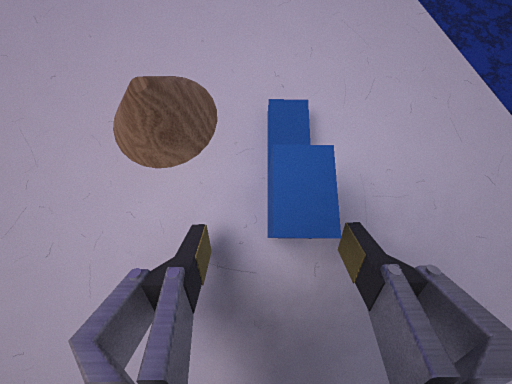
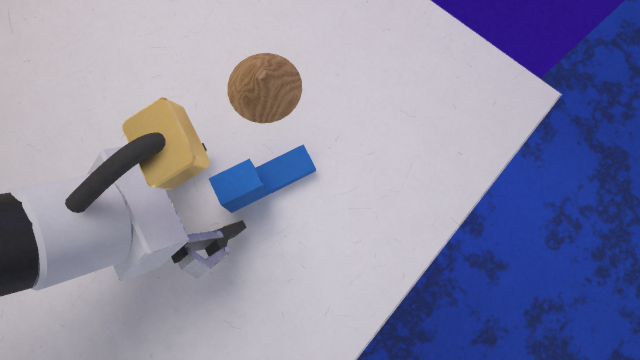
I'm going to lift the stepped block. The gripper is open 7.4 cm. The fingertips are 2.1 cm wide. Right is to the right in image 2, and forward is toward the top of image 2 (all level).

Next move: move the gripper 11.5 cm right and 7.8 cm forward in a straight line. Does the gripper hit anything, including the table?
Yes.
